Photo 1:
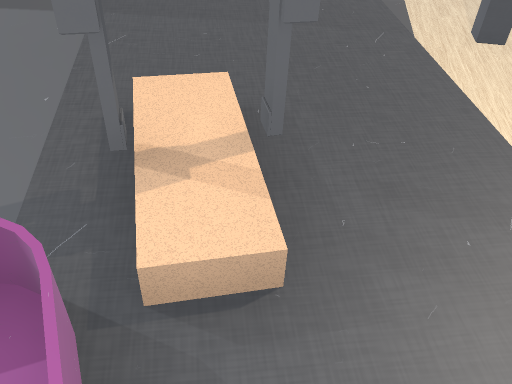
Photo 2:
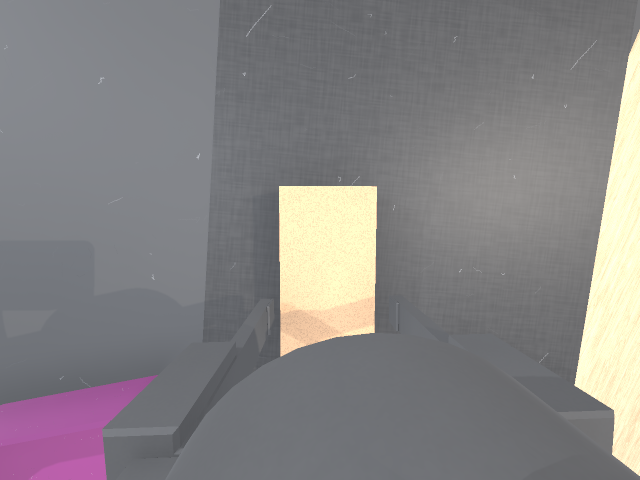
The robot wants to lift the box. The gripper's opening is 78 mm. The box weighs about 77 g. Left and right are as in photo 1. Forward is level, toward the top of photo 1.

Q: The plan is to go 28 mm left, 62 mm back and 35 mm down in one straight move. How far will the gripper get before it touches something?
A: About 16 mm
